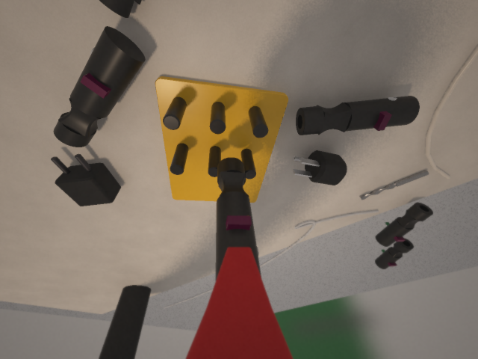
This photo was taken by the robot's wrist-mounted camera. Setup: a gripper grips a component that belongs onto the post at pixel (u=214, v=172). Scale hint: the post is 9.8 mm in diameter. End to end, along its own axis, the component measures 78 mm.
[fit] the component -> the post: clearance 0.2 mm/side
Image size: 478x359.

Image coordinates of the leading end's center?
(230, 167)
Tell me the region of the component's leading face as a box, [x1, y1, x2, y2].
[217, 156, 244, 177]
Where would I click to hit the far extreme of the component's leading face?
(230, 177)
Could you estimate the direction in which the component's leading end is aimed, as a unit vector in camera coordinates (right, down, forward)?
[-0.08, -0.70, 0.71]
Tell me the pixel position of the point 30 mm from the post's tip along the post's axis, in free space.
(213, 204)
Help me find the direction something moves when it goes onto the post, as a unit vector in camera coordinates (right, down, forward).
[-0.07, -0.68, 0.73]
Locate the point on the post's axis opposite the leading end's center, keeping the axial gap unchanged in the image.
(214, 173)
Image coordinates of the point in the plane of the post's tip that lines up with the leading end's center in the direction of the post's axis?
(230, 167)
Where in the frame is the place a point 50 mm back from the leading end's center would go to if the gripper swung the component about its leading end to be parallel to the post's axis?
(234, 227)
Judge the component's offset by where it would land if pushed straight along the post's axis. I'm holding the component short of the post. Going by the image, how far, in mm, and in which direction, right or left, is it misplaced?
12.0 mm, right
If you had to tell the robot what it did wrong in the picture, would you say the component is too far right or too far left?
I'd say it's too far right.
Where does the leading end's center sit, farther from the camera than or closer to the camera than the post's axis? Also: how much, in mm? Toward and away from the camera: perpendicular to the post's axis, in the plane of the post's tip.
closer, 5.4 mm
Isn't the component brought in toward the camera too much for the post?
Yes
